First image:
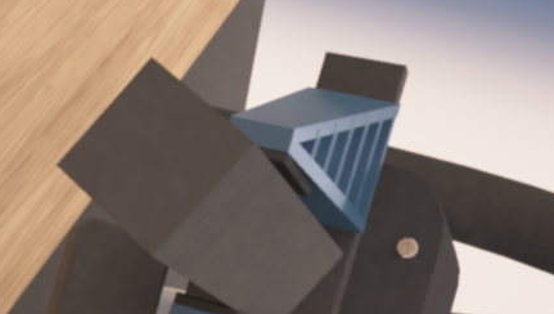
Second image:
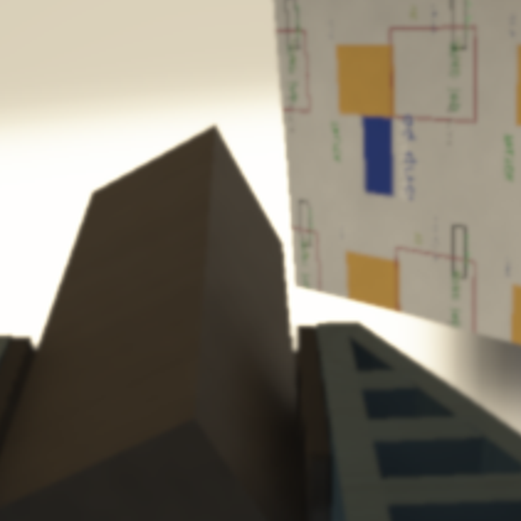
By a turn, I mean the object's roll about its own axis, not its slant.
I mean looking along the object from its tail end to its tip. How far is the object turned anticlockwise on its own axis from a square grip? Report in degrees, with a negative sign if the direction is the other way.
26
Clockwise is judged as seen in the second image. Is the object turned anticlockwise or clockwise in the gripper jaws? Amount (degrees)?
26° anticlockwise
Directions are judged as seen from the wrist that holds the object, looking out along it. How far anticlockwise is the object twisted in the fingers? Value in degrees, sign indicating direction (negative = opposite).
26
